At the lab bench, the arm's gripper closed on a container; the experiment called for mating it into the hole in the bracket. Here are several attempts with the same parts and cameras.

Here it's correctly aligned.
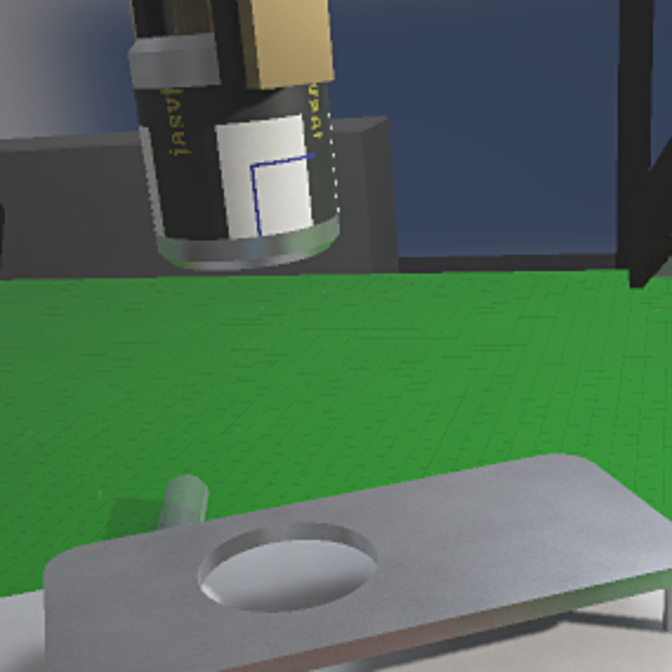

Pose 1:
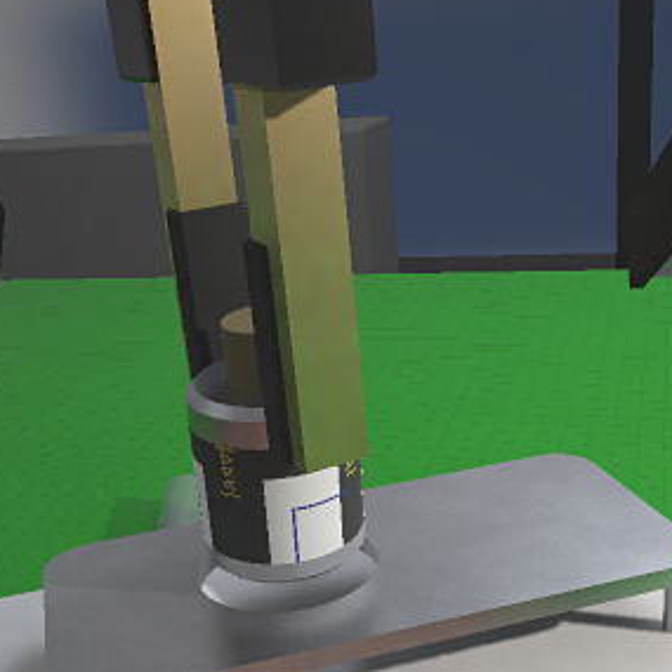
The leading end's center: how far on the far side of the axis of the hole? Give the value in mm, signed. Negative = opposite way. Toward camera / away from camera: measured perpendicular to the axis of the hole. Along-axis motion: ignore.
3
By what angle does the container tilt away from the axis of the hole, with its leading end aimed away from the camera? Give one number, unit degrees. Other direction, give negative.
4

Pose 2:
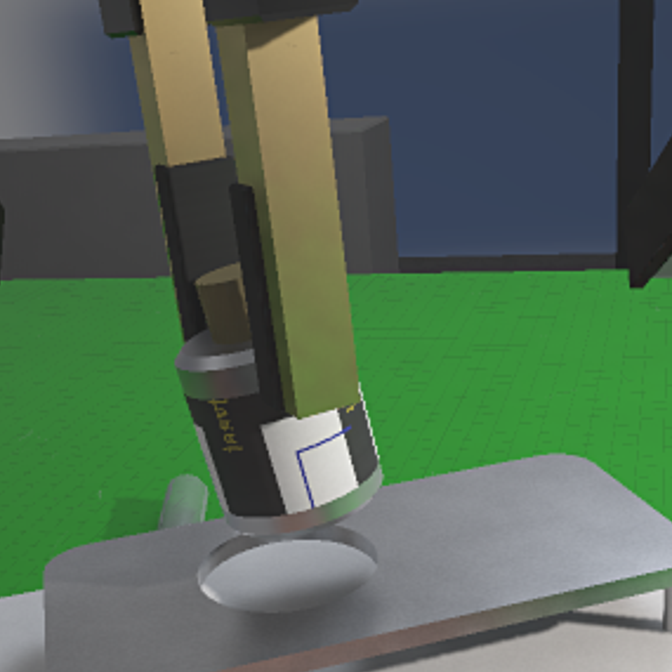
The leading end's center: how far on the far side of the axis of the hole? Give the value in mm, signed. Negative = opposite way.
2
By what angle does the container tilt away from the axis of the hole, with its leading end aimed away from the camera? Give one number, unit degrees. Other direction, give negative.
-2

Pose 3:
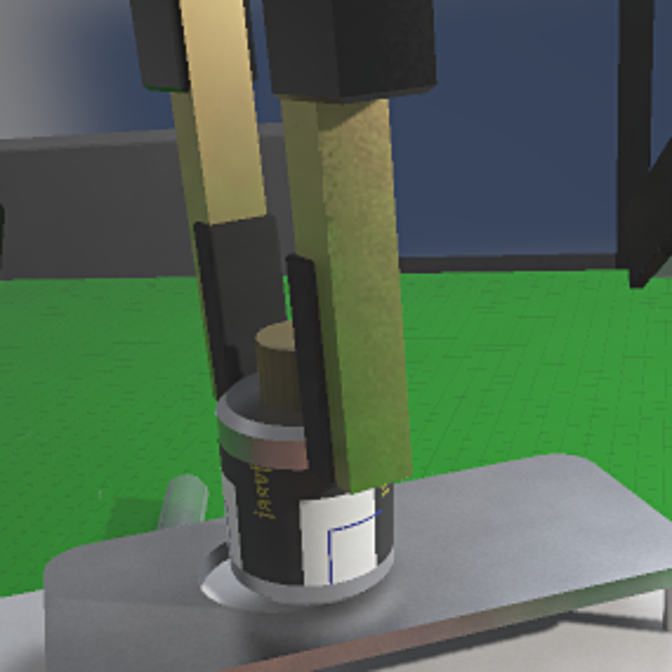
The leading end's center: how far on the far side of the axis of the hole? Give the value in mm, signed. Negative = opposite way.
-4
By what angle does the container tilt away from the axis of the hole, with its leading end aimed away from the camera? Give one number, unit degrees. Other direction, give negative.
4
